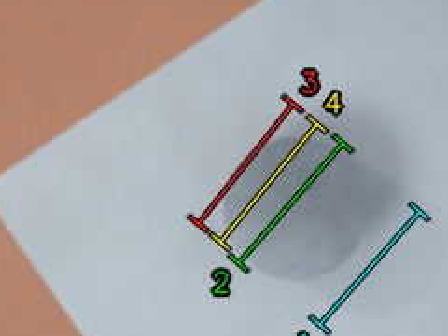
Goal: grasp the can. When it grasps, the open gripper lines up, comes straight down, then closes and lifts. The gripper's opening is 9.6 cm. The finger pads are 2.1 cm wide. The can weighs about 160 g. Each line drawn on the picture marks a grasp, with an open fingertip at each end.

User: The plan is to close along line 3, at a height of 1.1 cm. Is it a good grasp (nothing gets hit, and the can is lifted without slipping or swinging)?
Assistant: No.
